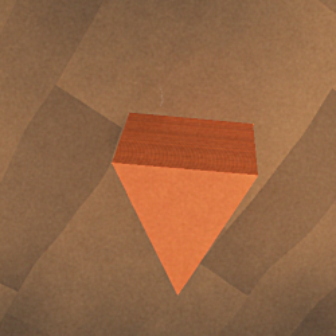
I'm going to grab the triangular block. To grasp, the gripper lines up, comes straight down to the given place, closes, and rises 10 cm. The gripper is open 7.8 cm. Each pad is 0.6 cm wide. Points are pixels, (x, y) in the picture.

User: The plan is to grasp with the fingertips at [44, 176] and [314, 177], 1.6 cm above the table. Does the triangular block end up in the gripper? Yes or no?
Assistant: Yes
